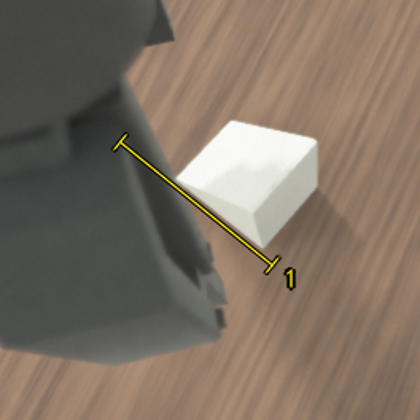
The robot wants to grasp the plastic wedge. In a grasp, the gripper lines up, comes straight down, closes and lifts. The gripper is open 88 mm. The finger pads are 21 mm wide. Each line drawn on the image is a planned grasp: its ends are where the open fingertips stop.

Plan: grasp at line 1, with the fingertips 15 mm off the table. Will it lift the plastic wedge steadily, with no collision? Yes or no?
No
